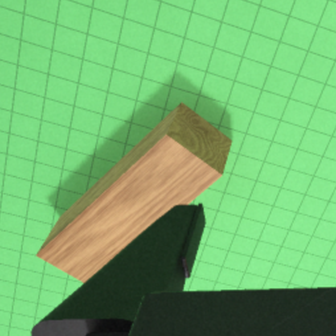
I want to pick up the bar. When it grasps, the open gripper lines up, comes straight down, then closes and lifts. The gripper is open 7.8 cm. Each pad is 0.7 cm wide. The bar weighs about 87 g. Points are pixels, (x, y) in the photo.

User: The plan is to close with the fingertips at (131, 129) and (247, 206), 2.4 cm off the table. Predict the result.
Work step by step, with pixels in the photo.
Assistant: Way in: clear.
The fingers overlap it by 0.8 cm from their tips.
Width at the pads: 3.7 cm
Once gripped, the pads press on it about 5° from head-on.
Weight: about 87 g
Center of mass: (134, 197), 4.6 cm horizontally from the middle of where it's gripped
The pads can hold that.
Answer: It's held firmly, and lifts cleanly.
